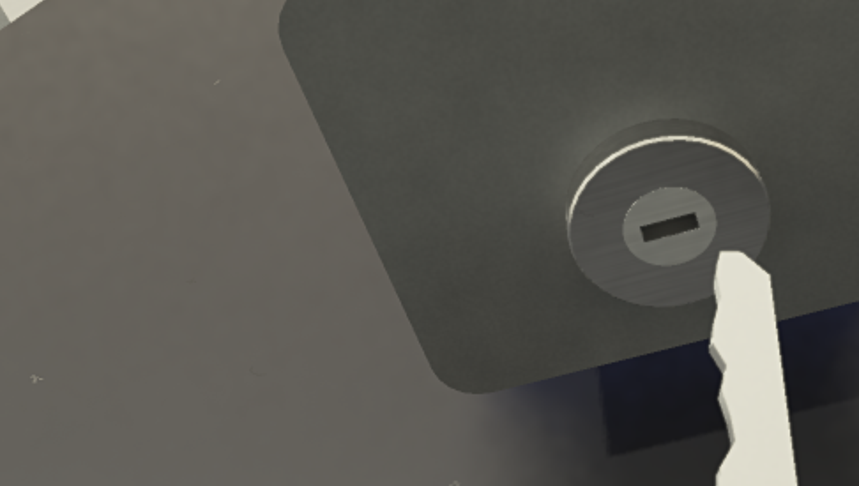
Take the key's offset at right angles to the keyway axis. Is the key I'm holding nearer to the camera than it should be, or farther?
It's nearer than it should be.

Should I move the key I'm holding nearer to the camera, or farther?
I should move it farther.

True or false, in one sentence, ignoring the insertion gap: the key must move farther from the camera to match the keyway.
True, it must move farther from the camera.

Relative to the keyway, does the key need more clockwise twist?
No.

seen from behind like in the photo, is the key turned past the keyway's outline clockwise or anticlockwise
clockwise

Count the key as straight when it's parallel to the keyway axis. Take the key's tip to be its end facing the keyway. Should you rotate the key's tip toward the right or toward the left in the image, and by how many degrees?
Toward the left, 10°

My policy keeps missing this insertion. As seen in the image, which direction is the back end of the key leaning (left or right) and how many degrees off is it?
Left, 10 degrees

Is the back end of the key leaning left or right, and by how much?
Left, 10°

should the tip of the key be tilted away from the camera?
yes

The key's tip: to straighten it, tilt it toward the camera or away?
Away, by 24°.

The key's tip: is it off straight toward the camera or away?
Toward, by 24°.

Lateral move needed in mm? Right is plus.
-6 mm
